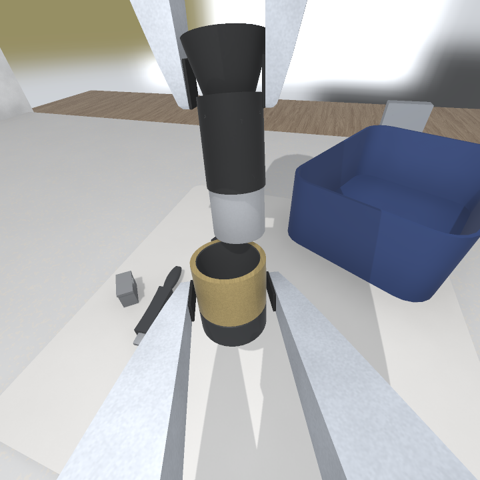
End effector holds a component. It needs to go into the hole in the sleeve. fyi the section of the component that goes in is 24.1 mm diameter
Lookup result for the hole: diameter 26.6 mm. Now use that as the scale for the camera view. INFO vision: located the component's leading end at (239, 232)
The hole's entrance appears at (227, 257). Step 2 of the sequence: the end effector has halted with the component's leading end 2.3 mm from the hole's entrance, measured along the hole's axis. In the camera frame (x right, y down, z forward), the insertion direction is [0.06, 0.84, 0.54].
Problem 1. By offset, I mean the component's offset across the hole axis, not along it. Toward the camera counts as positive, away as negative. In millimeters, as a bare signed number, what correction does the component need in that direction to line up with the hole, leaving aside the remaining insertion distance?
16.3
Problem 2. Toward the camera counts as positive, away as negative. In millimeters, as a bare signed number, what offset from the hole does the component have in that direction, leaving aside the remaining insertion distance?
-16.3
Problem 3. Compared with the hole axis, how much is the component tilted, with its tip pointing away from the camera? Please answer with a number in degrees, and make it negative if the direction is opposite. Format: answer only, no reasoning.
-5
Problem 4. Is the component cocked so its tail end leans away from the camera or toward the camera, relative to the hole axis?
away
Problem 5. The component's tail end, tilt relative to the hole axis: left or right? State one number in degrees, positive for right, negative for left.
0
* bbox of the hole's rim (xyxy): [196, 240, 259, 278]
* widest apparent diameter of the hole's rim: 63 px
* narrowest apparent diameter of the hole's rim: 37 px
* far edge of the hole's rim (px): (227, 241)
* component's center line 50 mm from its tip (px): (230, 115)
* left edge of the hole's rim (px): (196, 260)
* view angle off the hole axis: 54 deg
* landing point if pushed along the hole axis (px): (239, 236)
